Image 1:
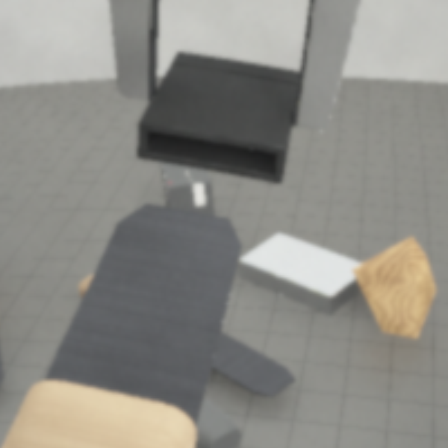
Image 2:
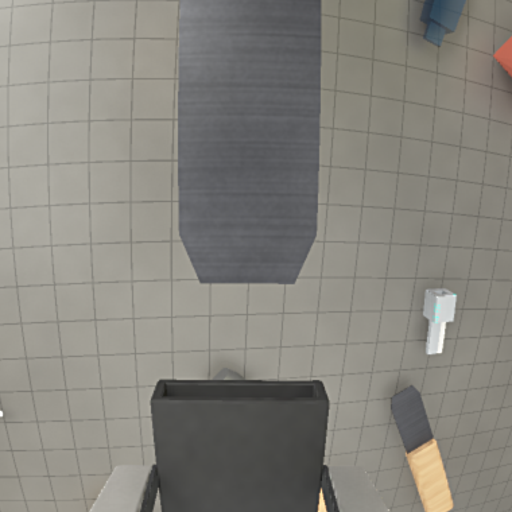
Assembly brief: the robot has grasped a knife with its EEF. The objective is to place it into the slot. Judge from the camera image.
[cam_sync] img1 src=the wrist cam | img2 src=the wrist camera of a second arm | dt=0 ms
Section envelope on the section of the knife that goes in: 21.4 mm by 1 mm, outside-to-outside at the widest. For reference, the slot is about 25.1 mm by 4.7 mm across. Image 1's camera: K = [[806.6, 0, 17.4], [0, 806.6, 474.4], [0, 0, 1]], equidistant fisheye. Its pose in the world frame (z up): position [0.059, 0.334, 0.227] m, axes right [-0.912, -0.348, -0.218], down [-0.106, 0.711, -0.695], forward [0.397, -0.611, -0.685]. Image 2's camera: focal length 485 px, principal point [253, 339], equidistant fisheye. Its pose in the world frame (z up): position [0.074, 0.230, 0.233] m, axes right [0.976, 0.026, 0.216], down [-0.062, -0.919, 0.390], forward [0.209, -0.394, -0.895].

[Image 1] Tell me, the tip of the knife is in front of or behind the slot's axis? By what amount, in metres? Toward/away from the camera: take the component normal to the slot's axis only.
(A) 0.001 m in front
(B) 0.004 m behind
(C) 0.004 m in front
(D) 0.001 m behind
B

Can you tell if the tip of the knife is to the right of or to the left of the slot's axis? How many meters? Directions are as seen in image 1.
0.000 m
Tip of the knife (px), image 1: [187, 211]
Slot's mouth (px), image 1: [210, 152]
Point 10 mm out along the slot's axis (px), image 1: [201, 177]
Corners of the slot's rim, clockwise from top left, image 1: [146, 131], [277, 154], [273, 175], [145, 152]
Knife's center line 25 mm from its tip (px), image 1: [158, 294]
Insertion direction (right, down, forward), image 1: [0.34, -0.74, 0.58]
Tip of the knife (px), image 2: [247, 283]
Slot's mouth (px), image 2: [240, 389]
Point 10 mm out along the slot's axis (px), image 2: [240, 332]
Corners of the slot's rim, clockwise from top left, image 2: [166, 383], [313, 383], [317, 396], [162, 395]
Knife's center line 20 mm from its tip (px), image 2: [248, 156]
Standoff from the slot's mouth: 0.017 m
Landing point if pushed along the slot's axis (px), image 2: [246, 380]
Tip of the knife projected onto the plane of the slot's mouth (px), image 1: [203, 167]
